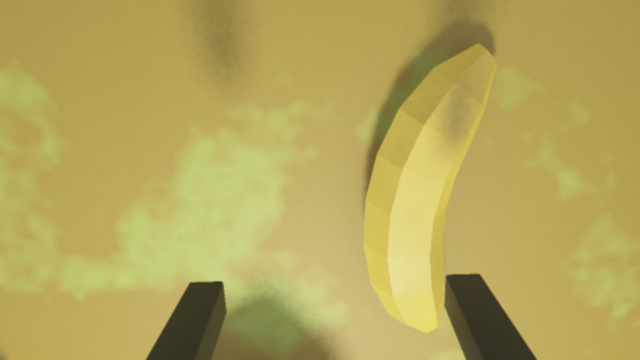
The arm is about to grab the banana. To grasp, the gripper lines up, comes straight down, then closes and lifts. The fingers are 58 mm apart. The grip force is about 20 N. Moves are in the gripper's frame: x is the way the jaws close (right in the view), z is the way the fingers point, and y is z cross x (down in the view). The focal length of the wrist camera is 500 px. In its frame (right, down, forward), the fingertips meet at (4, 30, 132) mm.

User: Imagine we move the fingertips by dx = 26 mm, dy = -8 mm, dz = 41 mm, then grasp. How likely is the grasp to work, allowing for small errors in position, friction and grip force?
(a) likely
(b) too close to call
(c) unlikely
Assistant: b

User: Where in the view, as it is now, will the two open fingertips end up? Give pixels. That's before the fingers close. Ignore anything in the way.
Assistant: (322, 208) and (495, 202)

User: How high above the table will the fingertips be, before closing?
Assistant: 19 mm
